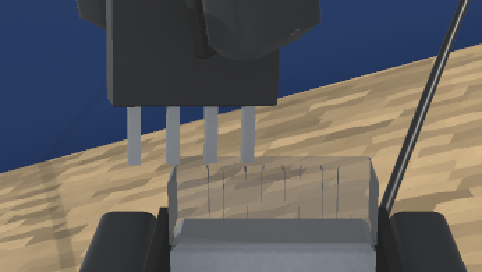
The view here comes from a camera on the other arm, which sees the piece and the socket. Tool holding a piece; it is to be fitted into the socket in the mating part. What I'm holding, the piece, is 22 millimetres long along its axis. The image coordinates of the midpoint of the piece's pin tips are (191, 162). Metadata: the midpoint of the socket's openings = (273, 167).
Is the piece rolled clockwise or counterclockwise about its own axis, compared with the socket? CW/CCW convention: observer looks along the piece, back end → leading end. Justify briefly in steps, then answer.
Across its leading end, its midline runs from (128, 164) to (252, 161)
Matched to the socket, that would run from (128, 160) to (254, 164)
So it's rolled about 16° counterclockwise
Answer: Counterclockwise
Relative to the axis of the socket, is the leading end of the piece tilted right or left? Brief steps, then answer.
Leading end at (191, 162)
10 mm back along its center line: (192, 86)
If it were straight, that would be at (189, 88)
The difference has a component of 3.0 px right
At about 7.75 px/mm, that's 3.0 / 7.75 = 0.4 mm
Its back end leans asin(0.4 / 10) = 2° that way, so its leading end points left
Answer: Left
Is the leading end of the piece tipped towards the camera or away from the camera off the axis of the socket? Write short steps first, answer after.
If it were straight, the piece would be seen about 74° from end-on
It's seen about 79° from end-on
Its back end leans 79 - 74 = 5° away from the camera, so its leading end points towards the camera
Answer: Towards
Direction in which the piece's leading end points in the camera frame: [-0.03, 0.96, 0.27]
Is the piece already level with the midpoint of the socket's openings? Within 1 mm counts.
Yes
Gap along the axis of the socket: 0.6 mm
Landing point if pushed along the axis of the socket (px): (191, 167)
